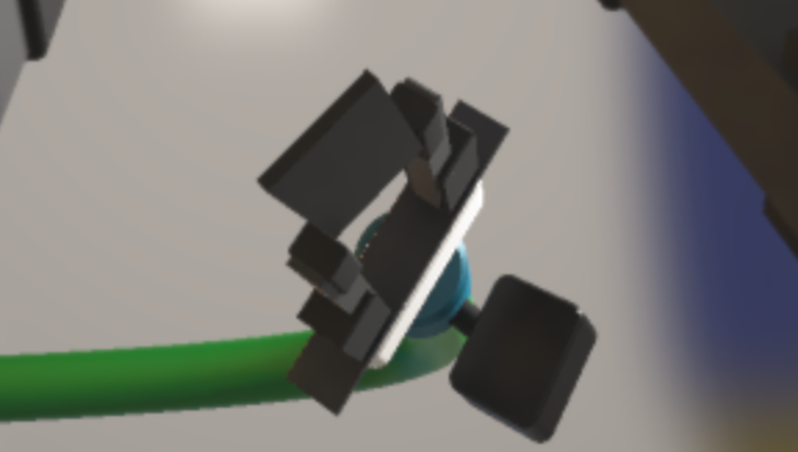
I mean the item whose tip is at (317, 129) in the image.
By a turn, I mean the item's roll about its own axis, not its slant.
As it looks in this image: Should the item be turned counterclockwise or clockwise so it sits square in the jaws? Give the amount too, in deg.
counterclockwise, 13.0°

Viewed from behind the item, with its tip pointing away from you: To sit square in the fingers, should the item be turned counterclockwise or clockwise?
clockwise
